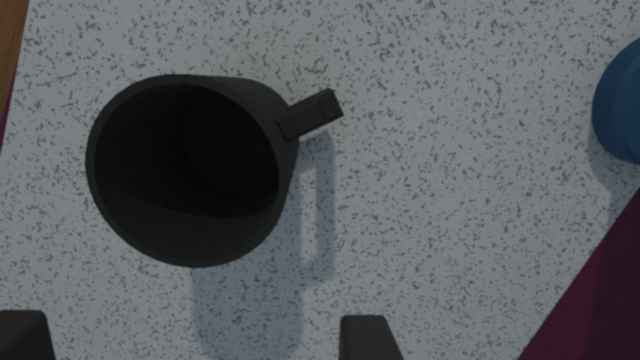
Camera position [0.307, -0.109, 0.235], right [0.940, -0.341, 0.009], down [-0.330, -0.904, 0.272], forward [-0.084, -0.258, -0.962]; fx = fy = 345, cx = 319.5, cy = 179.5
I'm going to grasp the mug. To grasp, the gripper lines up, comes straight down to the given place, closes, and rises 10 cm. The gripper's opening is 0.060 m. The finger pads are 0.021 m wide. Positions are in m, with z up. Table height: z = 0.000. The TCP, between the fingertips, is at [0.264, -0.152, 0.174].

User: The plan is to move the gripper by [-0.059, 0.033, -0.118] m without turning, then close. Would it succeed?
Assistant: Yes.
